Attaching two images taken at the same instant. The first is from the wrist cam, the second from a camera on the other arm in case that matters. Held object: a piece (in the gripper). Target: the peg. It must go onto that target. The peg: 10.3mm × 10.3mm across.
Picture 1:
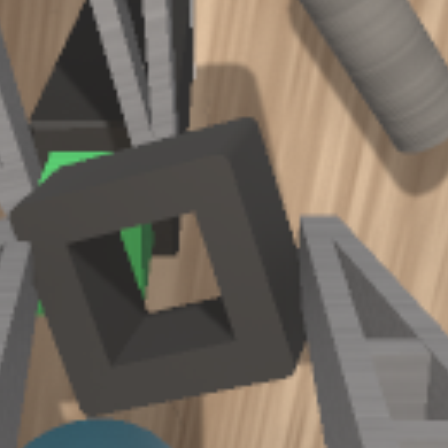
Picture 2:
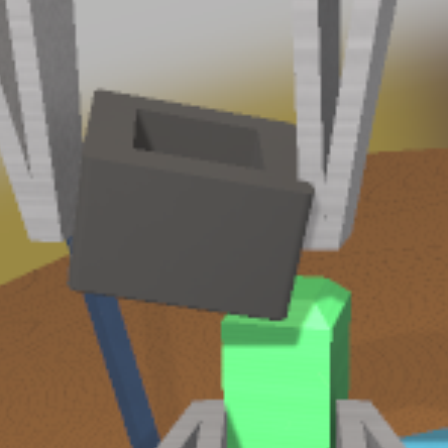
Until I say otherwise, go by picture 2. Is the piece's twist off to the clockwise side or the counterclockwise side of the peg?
counterclockwise
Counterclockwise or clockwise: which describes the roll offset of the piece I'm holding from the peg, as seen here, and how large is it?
Counterclockwise, 18°.
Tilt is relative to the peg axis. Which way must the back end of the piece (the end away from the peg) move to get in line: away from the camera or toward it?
Away from the camera
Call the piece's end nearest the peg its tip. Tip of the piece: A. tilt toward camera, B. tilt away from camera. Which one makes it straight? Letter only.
A
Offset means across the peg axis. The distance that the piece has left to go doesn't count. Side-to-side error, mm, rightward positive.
-10.1 mm
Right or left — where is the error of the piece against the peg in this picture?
Left
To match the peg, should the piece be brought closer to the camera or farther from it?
Farther
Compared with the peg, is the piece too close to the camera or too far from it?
Too close
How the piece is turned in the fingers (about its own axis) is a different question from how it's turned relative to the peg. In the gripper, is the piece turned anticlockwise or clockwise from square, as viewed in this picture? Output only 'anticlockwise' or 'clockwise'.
anticlockwise
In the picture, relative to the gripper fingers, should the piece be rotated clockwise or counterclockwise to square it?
It should be rotated clockwise.
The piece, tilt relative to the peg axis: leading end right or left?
Left
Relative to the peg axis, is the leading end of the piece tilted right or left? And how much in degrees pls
Left, 11°
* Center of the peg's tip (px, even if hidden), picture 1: [84, 273]
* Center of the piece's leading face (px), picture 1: [186, 242]
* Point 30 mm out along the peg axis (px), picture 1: [43, 437]
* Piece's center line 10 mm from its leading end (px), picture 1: [156, 284]
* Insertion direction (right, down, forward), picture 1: [0.03, -0.39, 0.92]
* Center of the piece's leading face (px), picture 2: [178, 263]
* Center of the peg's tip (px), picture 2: [287, 286]
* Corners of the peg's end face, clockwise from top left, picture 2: [263, 273], [327, 278], [313, 300], [247, 295]
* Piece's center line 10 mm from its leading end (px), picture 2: [195, 158]
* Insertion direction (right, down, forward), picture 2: [0.01, 0.89, 0.46]
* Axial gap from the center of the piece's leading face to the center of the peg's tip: 3.0 mm
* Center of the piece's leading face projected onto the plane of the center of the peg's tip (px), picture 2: [179, 294]
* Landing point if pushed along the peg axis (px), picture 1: [186, 230]
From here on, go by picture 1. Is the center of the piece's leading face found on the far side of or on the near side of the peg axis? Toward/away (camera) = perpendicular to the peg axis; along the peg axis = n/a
Near side
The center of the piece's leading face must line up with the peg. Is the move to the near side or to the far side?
Far side
